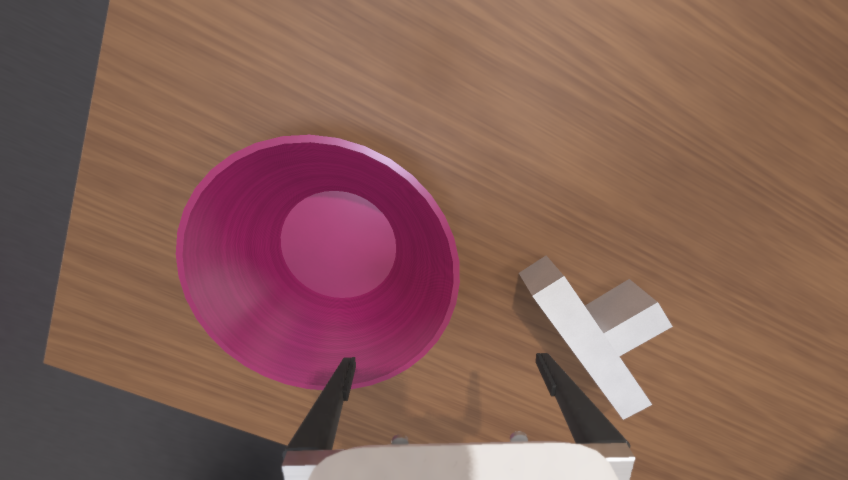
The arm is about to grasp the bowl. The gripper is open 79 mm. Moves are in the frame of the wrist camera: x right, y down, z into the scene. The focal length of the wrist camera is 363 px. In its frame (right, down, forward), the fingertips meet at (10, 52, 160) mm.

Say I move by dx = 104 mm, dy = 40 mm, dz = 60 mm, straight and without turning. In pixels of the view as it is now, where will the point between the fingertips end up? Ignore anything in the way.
(612, 393)

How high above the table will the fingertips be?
62 mm

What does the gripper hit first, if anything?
Nothing

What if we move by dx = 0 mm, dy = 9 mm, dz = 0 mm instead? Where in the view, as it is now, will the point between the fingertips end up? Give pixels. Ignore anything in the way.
(445, 378)

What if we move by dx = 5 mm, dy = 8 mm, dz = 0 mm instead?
(458, 376)
